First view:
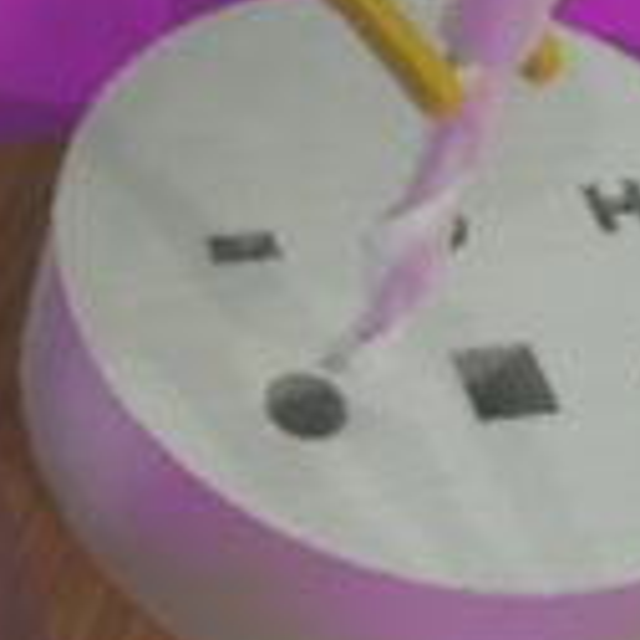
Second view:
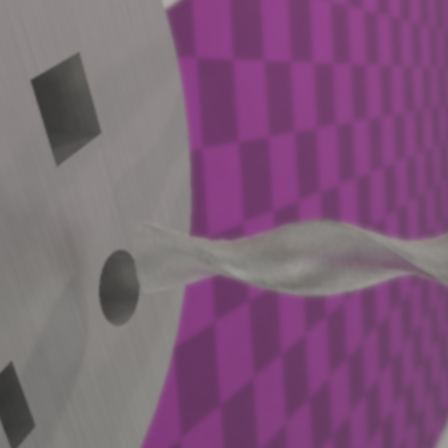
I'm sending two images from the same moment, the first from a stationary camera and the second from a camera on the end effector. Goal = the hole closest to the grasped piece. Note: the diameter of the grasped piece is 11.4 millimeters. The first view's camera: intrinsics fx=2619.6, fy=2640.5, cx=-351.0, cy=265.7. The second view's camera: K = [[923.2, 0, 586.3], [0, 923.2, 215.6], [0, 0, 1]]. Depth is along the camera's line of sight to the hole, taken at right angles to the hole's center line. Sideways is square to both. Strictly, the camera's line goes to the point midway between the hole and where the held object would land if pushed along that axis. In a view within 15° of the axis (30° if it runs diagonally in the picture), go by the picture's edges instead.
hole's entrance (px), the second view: (120, 287)
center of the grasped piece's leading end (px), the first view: (356, 362)
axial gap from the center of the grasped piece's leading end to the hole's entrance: 6.1 mm
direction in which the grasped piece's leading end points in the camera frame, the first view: [-0.03, 0.63, 0.78]
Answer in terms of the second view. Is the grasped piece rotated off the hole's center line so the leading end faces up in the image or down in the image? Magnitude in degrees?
up, 0.1°
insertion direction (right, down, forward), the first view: [-0.03, 0.63, 0.77]
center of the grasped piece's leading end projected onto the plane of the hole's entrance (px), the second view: (102, 257)
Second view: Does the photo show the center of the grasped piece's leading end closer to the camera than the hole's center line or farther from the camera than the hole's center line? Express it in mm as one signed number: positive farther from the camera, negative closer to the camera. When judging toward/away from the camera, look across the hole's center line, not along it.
-5.1
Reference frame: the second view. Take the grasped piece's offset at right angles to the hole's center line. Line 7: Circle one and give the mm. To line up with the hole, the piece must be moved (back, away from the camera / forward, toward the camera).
Back, away from the camera, 5.1 mm
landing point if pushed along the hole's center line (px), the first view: (346, 388)
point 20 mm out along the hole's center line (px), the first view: (340, 316)
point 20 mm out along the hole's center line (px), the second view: (248, 287)
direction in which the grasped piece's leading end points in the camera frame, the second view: [-1.00, 0.00, 0.02]
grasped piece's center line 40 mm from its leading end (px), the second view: (411, 257)
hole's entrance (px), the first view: (305, 406)
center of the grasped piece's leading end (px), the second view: (143, 257)
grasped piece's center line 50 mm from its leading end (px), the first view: (453, 118)
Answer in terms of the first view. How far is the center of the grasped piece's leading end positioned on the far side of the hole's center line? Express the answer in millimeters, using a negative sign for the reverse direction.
5.5
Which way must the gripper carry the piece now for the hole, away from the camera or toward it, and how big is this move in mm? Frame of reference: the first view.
Toward the camera, 5.5 mm.
